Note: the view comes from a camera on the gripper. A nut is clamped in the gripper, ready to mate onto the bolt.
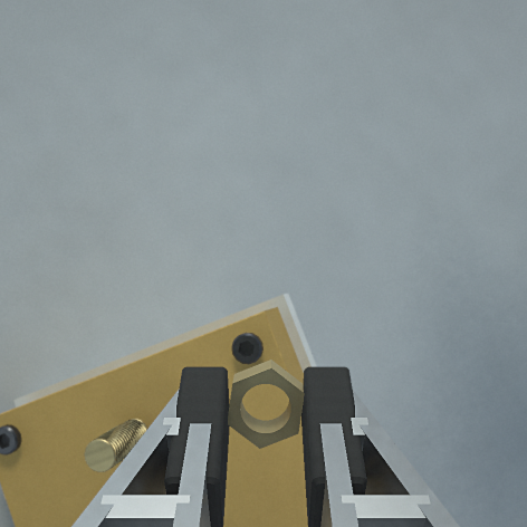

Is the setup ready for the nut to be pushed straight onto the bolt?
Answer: No. Swing the nut's back end 10° to the left and 5° toward the top of the picture, pivoting on its leading end. Shift the nut 31.6 mm to the left and 13.9 mm toward the bottom of the picture. Then slide it straight on.
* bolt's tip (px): [99, 455]
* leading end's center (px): [265, 397]
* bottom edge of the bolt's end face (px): [99, 472]
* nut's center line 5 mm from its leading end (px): [265, 408]
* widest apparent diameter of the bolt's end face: 34 px
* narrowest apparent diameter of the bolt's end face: 30 px
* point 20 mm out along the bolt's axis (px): [32, 499]
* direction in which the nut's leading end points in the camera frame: [0.00, -0.10, 1.00]
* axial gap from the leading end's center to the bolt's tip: 12.9 mm
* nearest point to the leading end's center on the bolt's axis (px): [59, 481]
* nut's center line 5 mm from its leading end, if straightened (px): [258, 404]
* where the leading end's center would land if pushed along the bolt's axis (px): [279, 381]
